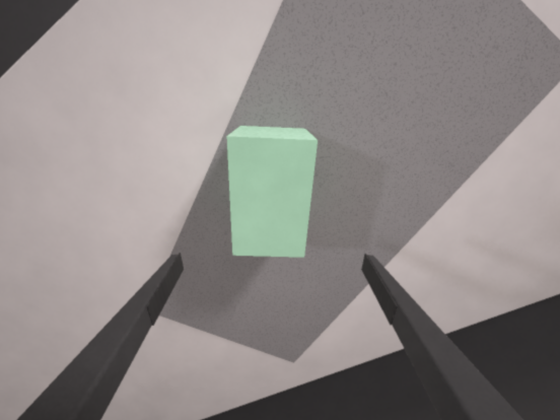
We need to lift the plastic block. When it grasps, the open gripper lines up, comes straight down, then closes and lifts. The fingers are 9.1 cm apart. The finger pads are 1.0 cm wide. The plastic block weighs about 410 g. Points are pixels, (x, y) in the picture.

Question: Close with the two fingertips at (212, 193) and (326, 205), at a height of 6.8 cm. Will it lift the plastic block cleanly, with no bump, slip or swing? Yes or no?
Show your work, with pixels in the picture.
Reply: Way in: clear.
The fingers overlap it by 0.7 cm from their tips.
Width at the pads: 6.2 cm
Once gripped, the pads press on it about 5° from head-on.
Weight: about 410 g
Center of mass: (270, 188), 0.2 cm horizontally from the middle of where it's gripped
The pads can hold that.
Answer: Yes
